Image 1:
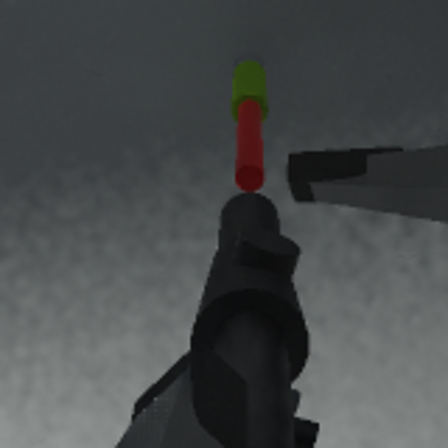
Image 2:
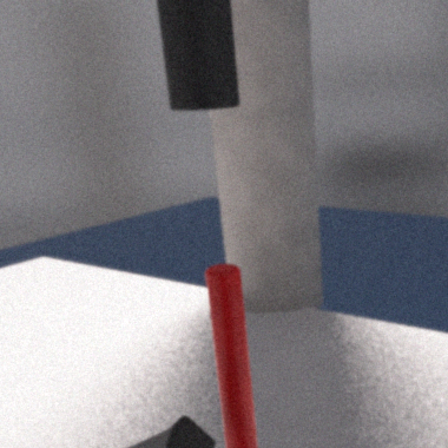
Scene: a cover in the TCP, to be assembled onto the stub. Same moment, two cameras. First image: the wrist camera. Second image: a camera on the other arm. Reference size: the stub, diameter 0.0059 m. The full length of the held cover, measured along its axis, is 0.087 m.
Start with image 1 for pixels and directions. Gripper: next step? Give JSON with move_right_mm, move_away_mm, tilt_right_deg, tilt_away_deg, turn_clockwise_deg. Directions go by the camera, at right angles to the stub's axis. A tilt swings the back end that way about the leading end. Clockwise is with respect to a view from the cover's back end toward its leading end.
{"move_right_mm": 0.0, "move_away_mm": 0.0, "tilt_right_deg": 0, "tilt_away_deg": 0, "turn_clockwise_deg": 0}
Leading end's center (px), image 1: (249, 220)
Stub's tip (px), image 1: (249, 179)
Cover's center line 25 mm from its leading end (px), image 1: (249, 271)
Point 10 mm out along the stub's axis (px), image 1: (249, 194)
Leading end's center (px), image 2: (205, 108)
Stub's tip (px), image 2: (222, 267)
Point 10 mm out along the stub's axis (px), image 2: (216, 207)
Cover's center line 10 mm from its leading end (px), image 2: (197, 36)
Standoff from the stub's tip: 25.1 mm
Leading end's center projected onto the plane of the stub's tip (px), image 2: (222, 267)
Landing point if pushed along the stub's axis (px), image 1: (249, 179)
